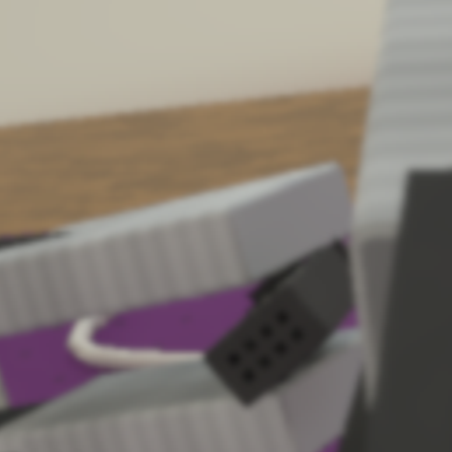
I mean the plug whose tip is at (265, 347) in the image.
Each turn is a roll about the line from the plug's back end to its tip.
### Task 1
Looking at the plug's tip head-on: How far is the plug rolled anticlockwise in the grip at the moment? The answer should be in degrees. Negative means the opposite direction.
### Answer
26

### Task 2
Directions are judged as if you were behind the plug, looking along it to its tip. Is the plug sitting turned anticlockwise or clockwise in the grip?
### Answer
Clockwise
